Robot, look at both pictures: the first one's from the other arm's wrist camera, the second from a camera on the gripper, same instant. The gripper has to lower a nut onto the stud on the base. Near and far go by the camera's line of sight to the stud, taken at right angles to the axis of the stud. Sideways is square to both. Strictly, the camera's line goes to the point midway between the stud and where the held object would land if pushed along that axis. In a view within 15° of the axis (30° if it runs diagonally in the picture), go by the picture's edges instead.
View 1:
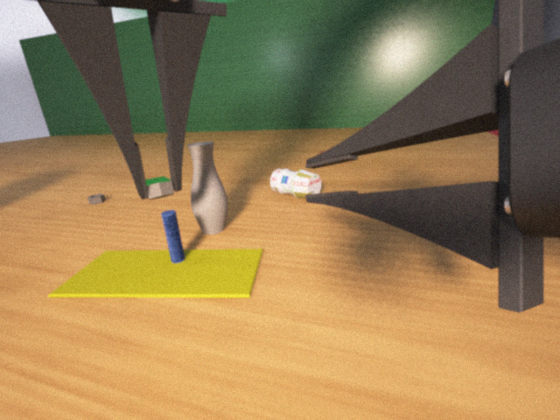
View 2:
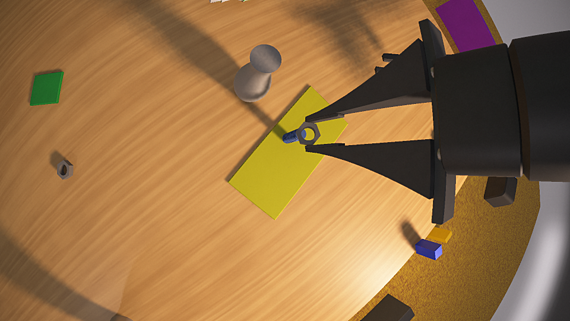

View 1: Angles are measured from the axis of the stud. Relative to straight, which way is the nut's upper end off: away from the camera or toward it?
Its upper end is off away from the camera.
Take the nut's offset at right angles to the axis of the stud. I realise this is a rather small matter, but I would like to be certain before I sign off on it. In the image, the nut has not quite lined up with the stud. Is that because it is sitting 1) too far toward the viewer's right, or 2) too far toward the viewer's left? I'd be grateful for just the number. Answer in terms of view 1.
2
